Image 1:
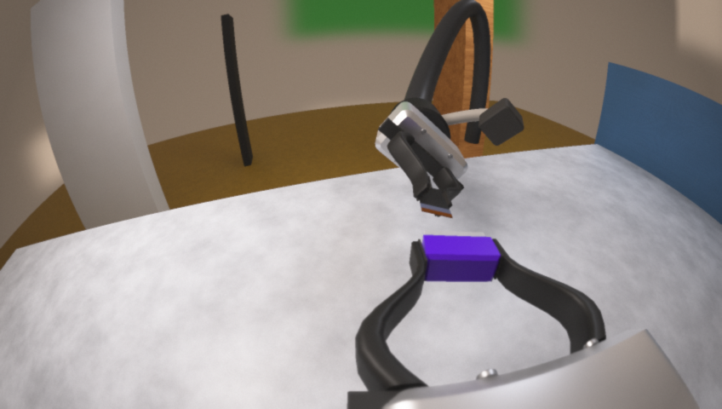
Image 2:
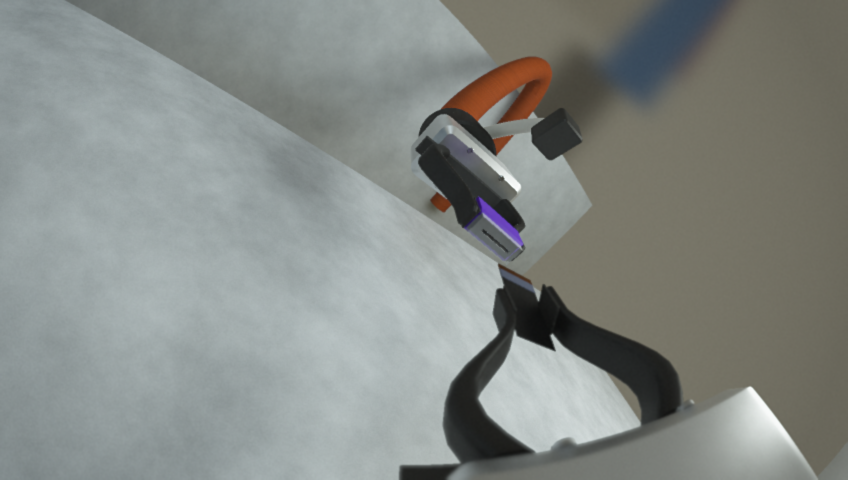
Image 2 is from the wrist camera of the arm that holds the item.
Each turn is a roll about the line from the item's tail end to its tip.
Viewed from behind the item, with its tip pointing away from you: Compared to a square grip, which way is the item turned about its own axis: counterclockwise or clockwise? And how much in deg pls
28 degrees clockwise
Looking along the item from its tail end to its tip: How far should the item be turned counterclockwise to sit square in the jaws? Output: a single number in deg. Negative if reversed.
28
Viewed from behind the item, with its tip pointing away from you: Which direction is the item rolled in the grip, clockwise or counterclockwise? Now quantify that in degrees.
28 degrees clockwise
